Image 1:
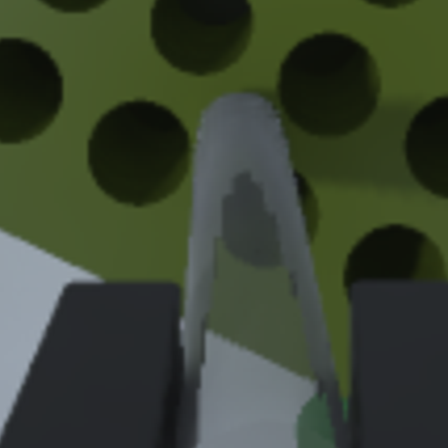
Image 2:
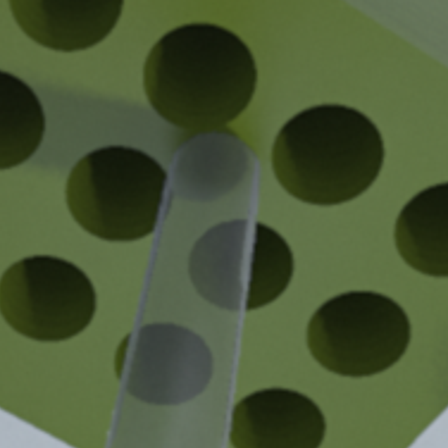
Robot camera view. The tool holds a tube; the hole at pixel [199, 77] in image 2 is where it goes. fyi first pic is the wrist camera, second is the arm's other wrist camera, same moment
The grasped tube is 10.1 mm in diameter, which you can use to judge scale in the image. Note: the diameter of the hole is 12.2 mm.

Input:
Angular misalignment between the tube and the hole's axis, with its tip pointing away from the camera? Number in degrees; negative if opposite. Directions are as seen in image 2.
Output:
0
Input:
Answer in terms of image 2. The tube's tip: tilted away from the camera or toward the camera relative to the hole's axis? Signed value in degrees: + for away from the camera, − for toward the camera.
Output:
0
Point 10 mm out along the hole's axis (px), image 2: [194, 119]
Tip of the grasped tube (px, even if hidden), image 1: [240, 134]
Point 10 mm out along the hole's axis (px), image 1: [266, 242]
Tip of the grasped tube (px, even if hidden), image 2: [215, 171]
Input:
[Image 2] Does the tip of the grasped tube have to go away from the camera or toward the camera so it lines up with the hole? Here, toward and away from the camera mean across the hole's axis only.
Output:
Toward
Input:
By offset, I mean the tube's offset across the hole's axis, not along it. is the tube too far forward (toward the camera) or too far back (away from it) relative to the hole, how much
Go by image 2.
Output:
too far back, 9.8 mm
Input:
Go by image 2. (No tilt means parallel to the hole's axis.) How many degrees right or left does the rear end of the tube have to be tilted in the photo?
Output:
2° right.
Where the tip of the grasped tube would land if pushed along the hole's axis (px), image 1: [240, 130]
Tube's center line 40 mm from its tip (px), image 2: [179, 376]
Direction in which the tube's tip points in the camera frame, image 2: [0.17, -0.62, 0.76]
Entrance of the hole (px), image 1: [267, 215]
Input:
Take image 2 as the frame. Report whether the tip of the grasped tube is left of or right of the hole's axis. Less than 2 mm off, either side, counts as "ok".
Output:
Right
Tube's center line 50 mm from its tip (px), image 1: [251, 284]
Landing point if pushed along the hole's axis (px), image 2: [216, 163]
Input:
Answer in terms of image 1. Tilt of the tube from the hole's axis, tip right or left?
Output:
Left
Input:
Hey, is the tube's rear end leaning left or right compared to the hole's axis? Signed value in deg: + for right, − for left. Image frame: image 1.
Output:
+2
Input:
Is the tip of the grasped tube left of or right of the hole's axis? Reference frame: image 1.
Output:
Left
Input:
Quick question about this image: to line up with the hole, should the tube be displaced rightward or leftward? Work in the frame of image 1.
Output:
It should be displaced rightward.
